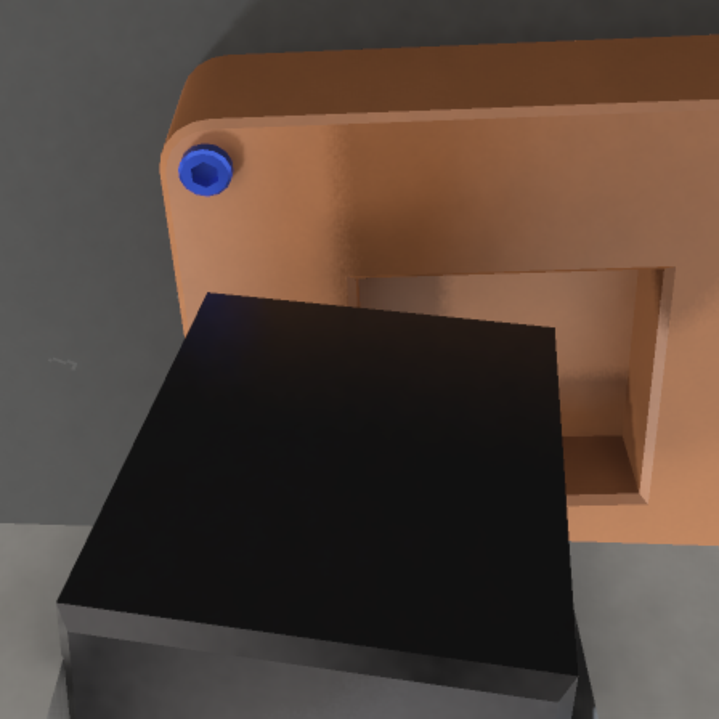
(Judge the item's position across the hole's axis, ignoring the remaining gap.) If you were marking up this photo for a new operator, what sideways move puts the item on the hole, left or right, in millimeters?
Right, 16.0 mm

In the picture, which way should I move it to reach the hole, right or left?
right

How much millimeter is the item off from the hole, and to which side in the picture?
16.0 mm to the left

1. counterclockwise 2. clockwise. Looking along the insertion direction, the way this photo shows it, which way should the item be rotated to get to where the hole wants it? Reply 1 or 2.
1

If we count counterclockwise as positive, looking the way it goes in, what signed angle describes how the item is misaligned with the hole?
-4.2°

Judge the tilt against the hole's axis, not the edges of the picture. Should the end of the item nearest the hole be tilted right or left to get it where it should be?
left

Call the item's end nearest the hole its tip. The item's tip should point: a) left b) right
a

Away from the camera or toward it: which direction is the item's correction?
Away from the camera.

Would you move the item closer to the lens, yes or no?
No

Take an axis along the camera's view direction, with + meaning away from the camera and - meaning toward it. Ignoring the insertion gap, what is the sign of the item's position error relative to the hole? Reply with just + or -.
-

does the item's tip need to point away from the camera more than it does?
no

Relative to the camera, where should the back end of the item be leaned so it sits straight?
Away from the camera
